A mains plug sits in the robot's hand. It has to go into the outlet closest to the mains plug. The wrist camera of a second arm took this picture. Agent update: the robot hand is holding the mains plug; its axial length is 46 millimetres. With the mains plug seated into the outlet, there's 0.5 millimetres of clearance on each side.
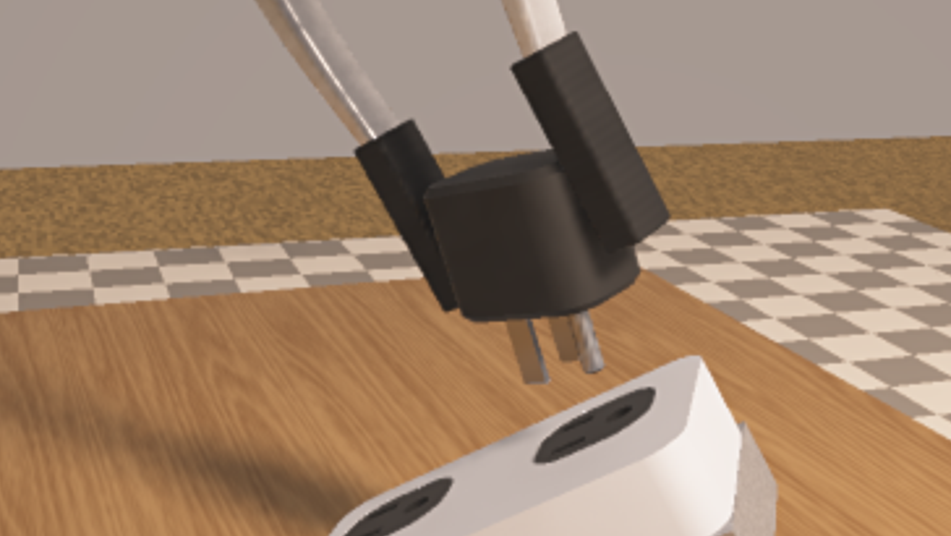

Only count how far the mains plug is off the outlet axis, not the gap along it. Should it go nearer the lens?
Yes
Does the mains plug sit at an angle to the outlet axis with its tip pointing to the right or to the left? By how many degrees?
Left, 11°
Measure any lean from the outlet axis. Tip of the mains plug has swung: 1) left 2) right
1
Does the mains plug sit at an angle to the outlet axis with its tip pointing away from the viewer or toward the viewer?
Away
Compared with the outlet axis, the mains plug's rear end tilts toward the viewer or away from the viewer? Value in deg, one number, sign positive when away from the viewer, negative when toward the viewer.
-4
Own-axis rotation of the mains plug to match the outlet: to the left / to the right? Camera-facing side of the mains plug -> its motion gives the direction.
Right
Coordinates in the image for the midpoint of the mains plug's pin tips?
(573, 371)
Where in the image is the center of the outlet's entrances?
(593, 425)
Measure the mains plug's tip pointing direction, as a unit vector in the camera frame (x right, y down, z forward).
[0.27, 0.92, 0.29]
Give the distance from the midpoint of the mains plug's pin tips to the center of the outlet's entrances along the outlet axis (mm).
11.2 mm
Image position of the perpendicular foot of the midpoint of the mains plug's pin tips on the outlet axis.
(569, 380)
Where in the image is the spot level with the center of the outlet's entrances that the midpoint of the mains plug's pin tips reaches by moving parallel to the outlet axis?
(597, 415)
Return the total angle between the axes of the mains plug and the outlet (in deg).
12°
